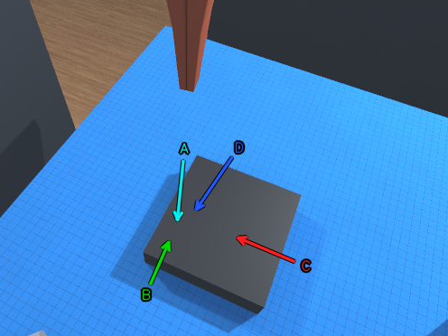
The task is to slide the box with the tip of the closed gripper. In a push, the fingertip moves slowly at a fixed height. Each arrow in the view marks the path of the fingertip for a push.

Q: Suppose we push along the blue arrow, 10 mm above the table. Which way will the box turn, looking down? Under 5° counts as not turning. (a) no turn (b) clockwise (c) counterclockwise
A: c
